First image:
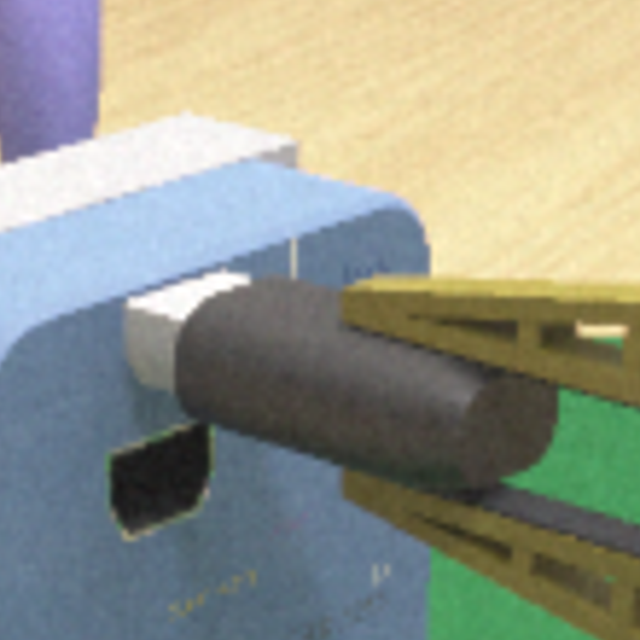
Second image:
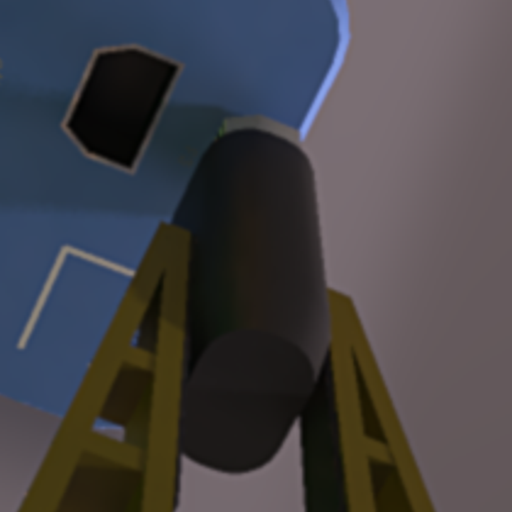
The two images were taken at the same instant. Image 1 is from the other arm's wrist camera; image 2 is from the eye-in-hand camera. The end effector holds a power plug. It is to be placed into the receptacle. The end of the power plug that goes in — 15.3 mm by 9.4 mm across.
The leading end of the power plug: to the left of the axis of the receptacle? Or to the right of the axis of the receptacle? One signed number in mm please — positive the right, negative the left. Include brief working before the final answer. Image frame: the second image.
Tip at (241, 166), receptacle at (118, 103)
Gap along the axis ≈ 1.4 mm
Pushed straight in, it lands at (241, 160)
Its miss has a component of 128.2 px to the right
Scale that way ≈ 7.81 px/mm
Offset = 128.2 / 7.81 = 16.4 mm
=> 16.4
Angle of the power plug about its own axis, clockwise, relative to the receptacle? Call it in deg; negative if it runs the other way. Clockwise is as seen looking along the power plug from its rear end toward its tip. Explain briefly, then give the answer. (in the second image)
Across its tip, its midline runs from (208, 152) to (275, 179)
Matched to the receptacle, that would run from (207, 152) to (275, 179)
So it's rolled about 1° clockwise
=> 1
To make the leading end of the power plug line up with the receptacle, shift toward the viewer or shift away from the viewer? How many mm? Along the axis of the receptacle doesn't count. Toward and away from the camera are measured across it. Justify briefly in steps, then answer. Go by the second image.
The second image: tip at (241, 166), receptacle at (118, 103)
The first image: tip at (173, 328), receptacle at (161, 480)
Let g be the gap along the axis, d the offset away from the second image's camera, and s the offset to the right in the second image
s ≈ 16.4 mm
In the second image it looks 4.7 mm out along the axis: 0.44 g + 0.89 d - 0.1 s = 4.7
In the first image it looks -3.9 mm out along the axis: 0.75 g + 0.45 d - 0.48 s = -3.9
Solving: g = 1.5 mm, d = 6.4 mm
=> Toward, 6.4 mm
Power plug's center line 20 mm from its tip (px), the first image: (311, 369)
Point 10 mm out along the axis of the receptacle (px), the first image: (228, 502)
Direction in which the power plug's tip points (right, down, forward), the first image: [-0.77, -0.28, 0.58]
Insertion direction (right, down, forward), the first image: [-0.77, -0.28, 0.58]
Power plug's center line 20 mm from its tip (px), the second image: (241, 250)
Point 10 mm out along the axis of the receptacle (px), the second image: (111, 140)
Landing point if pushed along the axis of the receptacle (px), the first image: (163, 325)
